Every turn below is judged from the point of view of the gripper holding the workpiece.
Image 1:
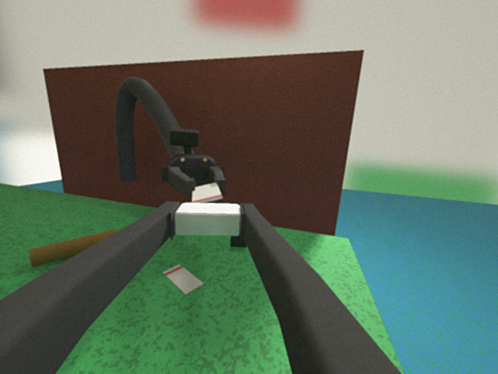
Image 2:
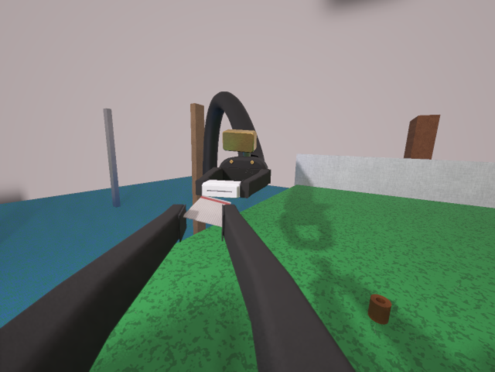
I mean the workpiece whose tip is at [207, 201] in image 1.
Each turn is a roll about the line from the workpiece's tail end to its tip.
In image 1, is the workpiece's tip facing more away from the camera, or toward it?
toward
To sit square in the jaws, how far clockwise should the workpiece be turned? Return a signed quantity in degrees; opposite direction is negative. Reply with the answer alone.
-12.7
